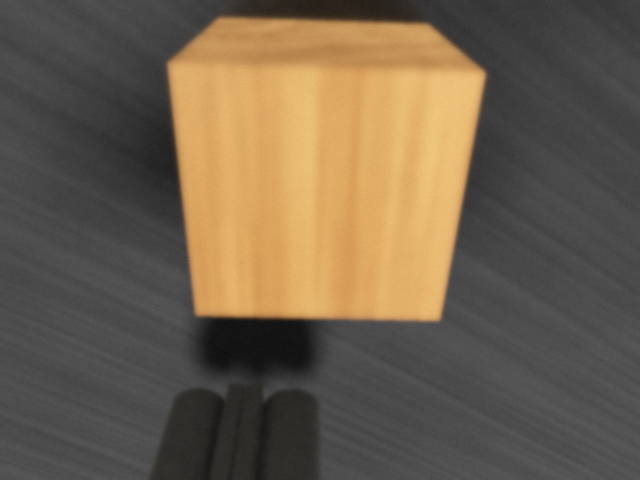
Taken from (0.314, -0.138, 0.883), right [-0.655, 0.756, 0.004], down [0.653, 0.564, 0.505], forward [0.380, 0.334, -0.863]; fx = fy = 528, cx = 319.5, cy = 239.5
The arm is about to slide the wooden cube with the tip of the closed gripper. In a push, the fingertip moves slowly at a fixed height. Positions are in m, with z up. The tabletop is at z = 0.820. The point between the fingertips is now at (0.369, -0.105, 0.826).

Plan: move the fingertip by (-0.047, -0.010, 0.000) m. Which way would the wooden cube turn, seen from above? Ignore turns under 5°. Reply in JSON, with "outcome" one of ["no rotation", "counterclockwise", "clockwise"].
{"outcome": "counterclockwise"}

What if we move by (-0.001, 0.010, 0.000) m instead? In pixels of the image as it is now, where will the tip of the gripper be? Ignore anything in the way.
(303, 440)
